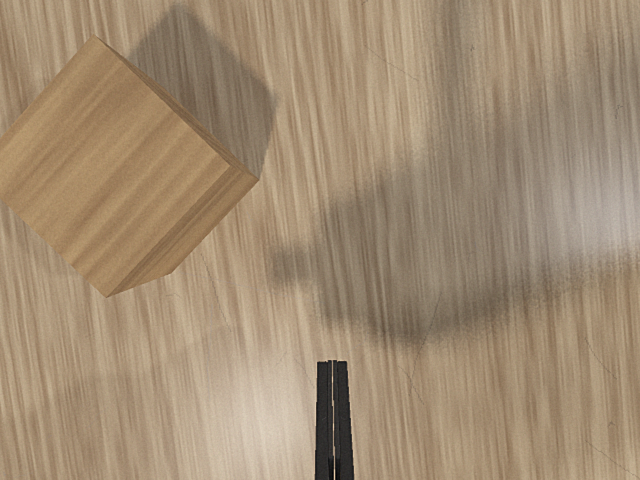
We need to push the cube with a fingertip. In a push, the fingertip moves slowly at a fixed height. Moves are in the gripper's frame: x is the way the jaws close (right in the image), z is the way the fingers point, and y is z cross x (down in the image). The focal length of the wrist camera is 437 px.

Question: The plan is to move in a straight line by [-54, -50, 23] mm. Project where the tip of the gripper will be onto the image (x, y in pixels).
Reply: [159, 213]

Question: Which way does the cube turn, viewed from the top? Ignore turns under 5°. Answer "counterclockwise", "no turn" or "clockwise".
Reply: no turn

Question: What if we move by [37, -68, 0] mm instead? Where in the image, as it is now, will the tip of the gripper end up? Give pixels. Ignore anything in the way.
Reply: [479, 176]

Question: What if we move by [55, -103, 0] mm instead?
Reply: [592, 12]

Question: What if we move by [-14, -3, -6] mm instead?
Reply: [288, 389]
